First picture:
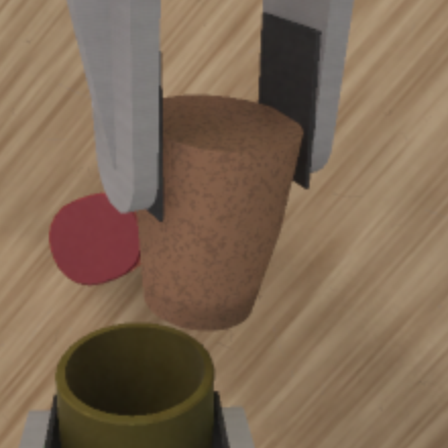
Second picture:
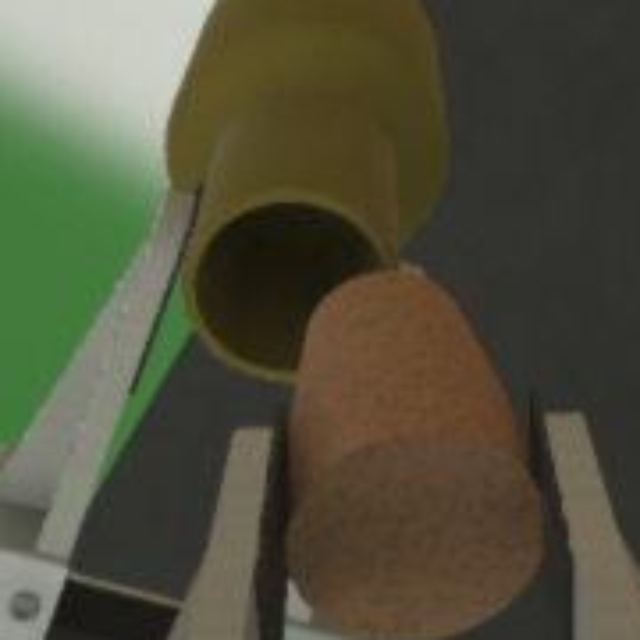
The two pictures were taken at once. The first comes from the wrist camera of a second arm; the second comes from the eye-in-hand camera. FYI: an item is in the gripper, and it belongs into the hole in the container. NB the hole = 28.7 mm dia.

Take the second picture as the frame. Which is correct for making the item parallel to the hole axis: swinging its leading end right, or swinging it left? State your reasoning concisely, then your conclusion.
Leading end at (385, 340)
30 mm back along its center line: (409, 488)
If it were straight, that would be at (387, 479)
The difference has a component of 23.1 px right
At about 8.42 px/mm, that's 23.1 / 8.42 = 2.7 mm
Its back end leans asin(2.7 / 30) = 5° that way, so its leading end points left
So: Right
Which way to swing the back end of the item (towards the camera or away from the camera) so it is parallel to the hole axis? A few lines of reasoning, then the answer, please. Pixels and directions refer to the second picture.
If it were straight, the item would be seen about 32° from end-on
It's seen about 35° from end-on
Its back end leans 35 - 32 = 3° away from the camera, so its leading end points towards the camera
So: Towards
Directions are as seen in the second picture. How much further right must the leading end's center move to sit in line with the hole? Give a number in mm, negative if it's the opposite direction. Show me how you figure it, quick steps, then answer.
Leading end at (385, 340), hole at (290, 288)
Gap along the axis ≈ 13.5 mm
Pushed straight in, it lands at (384, 290)
Its miss has a component of 93.7 px right
Scale that way ≈ 6.69 px/mm
Offset = 93.7 / 6.69 = 14.0 mm
So: -14.0
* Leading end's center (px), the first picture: (198, 298)
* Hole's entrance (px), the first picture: (135, 367)
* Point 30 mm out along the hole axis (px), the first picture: (130, 239)
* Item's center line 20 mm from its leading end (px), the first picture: (209, 211)
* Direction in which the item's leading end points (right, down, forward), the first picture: [-0.09, 0.90, 0.42]
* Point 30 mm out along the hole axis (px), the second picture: (276, 409)
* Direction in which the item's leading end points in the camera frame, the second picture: [-0.13, -0.35, 0.93]
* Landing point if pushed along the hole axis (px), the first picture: (197, 351)
